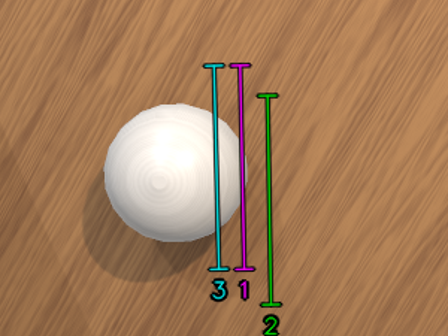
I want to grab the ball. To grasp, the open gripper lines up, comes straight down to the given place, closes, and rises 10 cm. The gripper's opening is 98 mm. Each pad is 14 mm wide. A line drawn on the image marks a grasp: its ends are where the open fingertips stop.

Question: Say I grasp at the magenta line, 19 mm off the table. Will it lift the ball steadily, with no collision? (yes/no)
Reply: no
